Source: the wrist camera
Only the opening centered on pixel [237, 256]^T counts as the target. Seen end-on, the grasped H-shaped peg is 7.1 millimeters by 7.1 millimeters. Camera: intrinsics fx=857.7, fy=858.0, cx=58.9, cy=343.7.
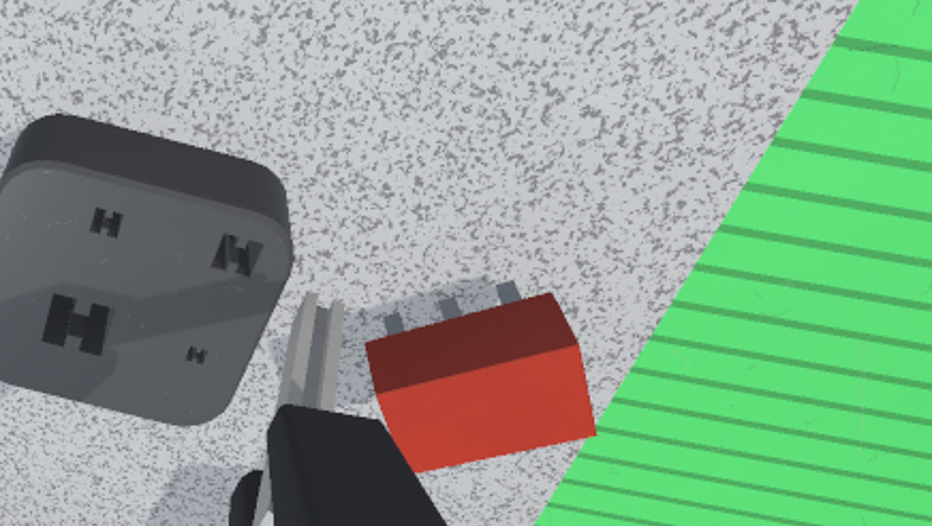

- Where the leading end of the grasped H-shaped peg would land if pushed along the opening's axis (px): (312, 273)
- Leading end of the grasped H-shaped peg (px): (318, 312)
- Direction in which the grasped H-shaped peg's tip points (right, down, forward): [0.31, -0.52, 0.80]
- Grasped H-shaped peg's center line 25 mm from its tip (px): (306, 389)
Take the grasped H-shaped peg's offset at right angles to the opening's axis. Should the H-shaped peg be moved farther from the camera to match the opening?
No
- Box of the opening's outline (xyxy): [211, 235, 263, 276]
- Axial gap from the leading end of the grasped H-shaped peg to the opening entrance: 13.0 mm
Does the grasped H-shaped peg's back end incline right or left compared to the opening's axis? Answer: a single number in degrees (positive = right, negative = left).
-9
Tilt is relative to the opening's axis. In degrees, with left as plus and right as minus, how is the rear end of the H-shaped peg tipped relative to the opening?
+9°
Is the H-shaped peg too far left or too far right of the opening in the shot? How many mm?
Right, 13.8 mm
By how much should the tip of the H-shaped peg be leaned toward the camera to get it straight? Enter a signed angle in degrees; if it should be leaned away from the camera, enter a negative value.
8°
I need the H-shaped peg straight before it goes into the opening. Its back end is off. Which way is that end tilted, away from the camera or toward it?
Toward the camera.
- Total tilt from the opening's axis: 12°
